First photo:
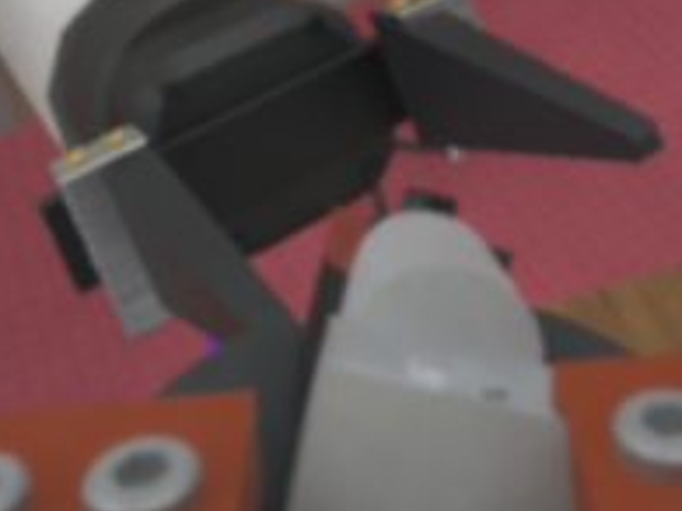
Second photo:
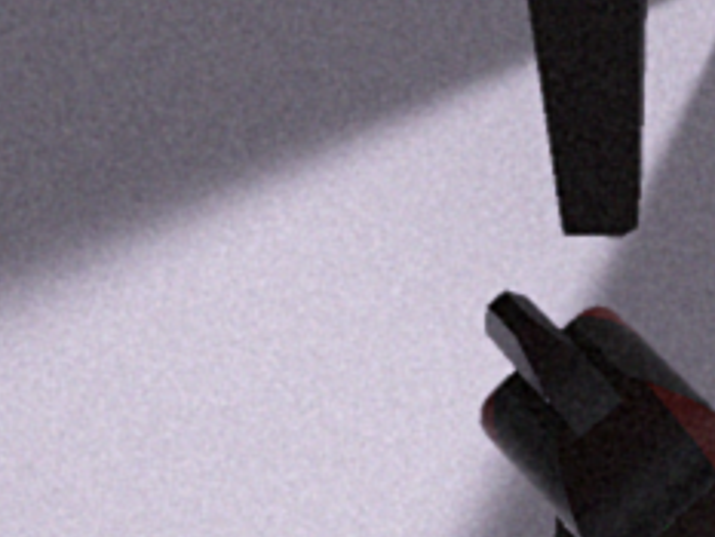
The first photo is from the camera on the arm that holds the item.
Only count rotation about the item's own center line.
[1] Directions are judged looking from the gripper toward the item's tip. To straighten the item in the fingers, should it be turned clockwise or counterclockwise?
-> Counterclockwise
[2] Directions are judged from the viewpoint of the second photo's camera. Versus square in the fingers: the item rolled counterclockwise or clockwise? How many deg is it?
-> Counterclockwise, 18 degrees
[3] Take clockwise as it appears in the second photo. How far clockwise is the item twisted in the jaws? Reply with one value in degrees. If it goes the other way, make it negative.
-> -18
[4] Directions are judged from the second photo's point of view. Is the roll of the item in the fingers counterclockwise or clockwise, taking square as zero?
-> Counterclockwise
